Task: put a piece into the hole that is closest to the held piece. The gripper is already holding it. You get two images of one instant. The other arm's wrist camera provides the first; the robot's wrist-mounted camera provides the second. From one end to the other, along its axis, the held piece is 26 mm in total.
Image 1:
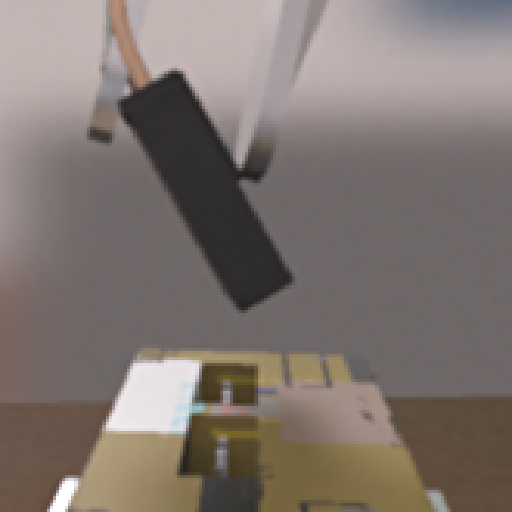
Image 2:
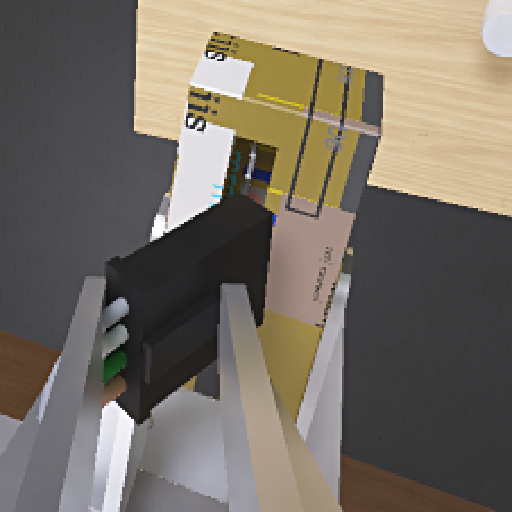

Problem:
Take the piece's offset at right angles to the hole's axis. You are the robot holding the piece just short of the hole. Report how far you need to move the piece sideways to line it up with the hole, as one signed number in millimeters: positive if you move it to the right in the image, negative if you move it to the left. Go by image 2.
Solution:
-3.5 mm
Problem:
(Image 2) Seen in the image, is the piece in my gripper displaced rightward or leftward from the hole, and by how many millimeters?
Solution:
Rightward, 3.5 mm
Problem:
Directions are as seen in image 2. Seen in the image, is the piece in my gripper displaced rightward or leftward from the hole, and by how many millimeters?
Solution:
Rightward, 3.5 mm
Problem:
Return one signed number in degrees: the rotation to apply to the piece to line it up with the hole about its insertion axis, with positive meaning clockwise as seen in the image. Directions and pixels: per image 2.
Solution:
7
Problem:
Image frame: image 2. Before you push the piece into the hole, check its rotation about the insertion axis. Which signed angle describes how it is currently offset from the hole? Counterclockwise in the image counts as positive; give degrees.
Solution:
+7°
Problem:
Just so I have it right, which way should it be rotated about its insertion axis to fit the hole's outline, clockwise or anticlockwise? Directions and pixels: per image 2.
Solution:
Clockwise
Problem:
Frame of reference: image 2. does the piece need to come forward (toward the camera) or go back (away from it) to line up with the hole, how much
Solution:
forward, 2.1 mm
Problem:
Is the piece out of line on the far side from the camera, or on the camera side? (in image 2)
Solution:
On the far side from the camera, 2.1 mm.
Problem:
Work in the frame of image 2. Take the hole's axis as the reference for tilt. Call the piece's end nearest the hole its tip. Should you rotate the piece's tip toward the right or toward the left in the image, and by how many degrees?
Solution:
Toward the left, 31°
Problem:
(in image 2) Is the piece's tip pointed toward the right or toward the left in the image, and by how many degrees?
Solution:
Toward the right, 31°
